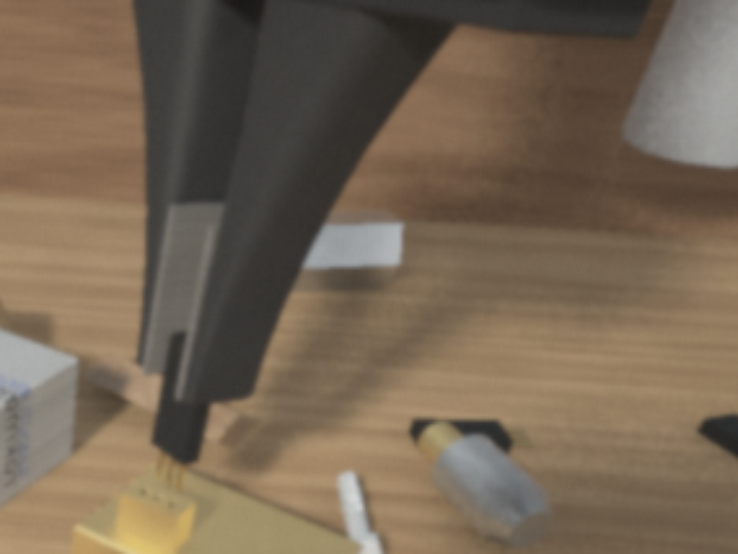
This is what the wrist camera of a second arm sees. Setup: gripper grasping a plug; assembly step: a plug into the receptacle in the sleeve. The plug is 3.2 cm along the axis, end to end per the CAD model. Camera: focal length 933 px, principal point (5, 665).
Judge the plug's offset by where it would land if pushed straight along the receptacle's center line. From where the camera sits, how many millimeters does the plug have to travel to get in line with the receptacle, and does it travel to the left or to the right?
1.7 mm, to the left

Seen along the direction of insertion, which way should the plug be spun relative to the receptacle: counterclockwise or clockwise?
It should be spun counterclockwise.

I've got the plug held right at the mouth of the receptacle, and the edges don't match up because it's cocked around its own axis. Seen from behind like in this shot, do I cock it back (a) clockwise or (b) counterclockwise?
b

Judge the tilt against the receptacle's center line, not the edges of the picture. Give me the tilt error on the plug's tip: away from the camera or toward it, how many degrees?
Toward the camera, 6°

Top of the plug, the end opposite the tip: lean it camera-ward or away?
Camera-ward

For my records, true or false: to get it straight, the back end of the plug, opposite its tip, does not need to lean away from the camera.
True
